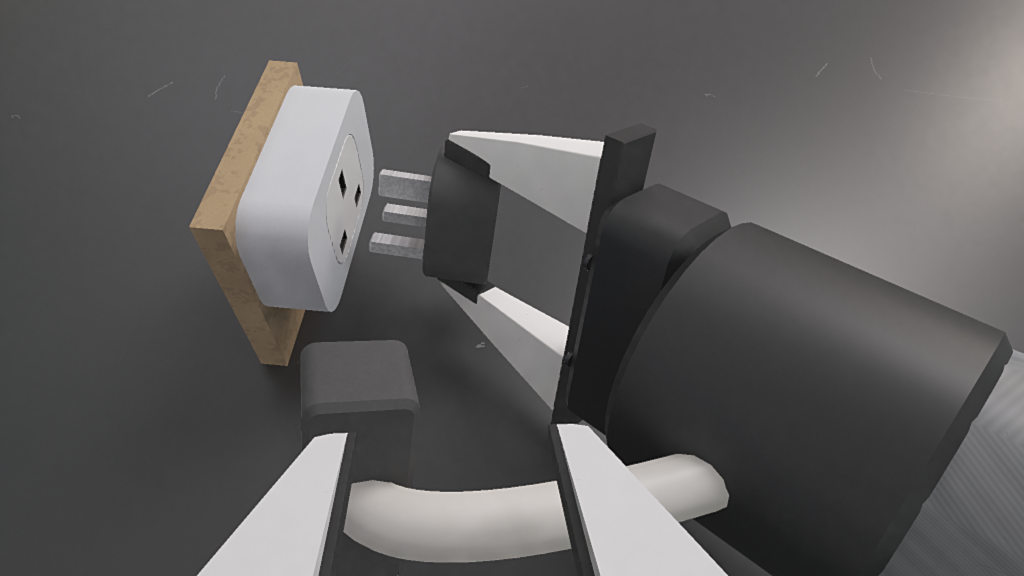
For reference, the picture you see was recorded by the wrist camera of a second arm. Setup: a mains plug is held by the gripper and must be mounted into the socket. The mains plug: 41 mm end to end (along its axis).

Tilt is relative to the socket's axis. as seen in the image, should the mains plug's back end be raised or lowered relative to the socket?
it should be raised.
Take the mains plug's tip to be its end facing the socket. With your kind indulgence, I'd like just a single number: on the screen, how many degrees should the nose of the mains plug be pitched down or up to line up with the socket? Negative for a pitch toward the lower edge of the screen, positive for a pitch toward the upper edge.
-4°
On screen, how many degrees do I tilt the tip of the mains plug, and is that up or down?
4°, down
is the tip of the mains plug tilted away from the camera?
no
